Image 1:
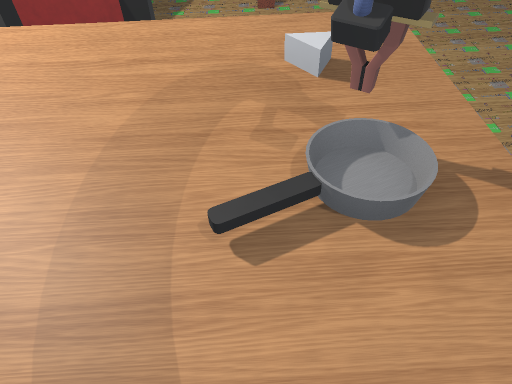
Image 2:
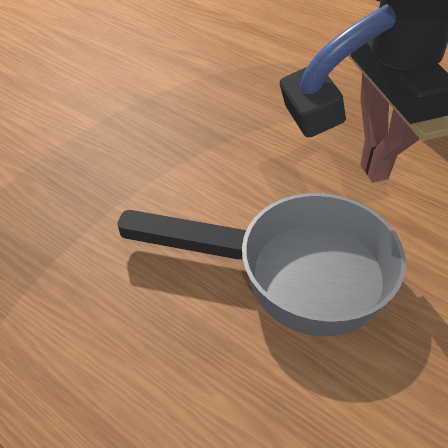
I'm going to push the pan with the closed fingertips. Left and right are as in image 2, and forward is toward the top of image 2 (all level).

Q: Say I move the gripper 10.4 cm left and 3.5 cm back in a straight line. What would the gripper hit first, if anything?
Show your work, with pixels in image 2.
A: Path of the gripper's tip: [374, 171] to [249, 203]
Height above the table: 7.3 cm to 7.3 cm
Nothing is in the way.
Answer: Nothing
